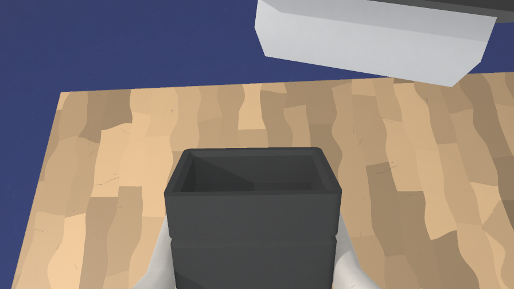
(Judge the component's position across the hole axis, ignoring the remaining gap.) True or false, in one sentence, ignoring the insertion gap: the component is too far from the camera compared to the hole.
False, it is not too far from the camera.
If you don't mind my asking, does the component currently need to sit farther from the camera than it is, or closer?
farther
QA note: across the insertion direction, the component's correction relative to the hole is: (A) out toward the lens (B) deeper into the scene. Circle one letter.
B
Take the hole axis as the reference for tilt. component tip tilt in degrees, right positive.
-8
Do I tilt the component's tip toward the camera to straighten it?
No.
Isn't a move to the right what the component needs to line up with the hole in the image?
No
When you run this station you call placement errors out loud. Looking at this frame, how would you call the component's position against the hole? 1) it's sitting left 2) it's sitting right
2
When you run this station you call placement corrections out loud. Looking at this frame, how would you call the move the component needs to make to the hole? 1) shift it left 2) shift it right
1
